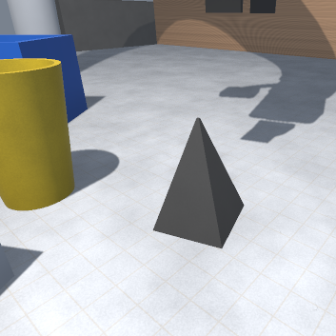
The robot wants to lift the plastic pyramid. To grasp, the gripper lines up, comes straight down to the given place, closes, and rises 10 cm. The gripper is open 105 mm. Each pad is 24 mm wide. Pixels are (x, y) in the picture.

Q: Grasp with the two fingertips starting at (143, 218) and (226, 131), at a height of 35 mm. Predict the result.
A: It's held firmly, and lifts cleanly.
